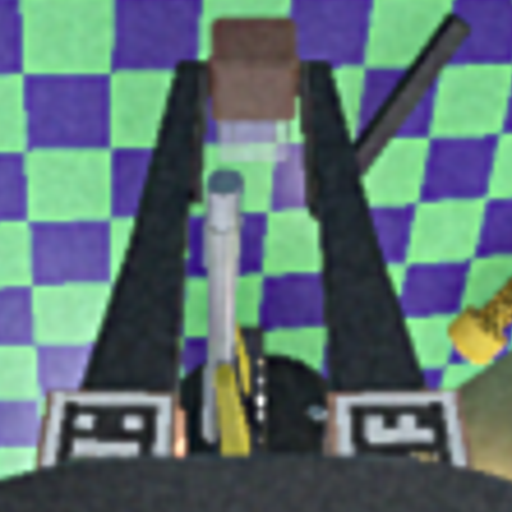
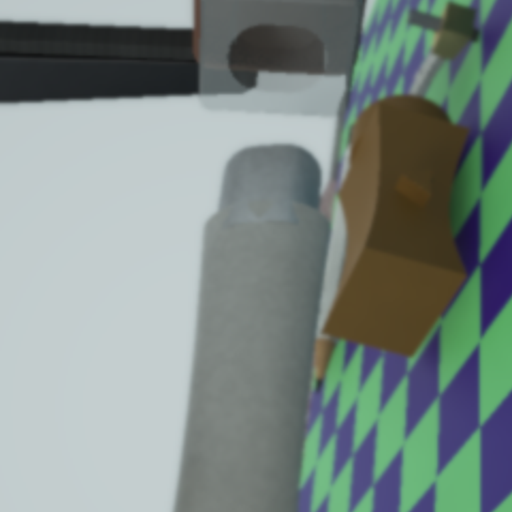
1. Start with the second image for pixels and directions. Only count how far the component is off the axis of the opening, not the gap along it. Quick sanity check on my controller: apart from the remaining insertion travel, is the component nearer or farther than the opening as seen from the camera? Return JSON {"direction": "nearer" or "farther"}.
{"direction": "farther"}

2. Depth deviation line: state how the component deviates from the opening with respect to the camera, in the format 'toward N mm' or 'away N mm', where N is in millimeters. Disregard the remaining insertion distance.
away 6.3 mm

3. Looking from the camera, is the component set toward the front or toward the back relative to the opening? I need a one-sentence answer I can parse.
It is set toward the back.

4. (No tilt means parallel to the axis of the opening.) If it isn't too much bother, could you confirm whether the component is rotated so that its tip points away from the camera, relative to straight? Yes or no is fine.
No

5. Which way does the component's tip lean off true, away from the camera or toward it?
Toward

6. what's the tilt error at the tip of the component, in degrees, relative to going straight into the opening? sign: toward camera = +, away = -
+2°

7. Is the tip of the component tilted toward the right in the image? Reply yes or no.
yes

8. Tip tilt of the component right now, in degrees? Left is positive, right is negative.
-3°

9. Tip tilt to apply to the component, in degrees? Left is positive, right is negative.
+3°

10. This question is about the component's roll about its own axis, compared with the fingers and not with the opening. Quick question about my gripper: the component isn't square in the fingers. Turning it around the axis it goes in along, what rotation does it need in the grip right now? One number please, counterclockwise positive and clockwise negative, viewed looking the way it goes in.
-12°

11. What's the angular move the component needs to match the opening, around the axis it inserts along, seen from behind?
12 degrees clockwise

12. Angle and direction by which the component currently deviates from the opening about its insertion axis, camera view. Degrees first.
12° counterclockwise
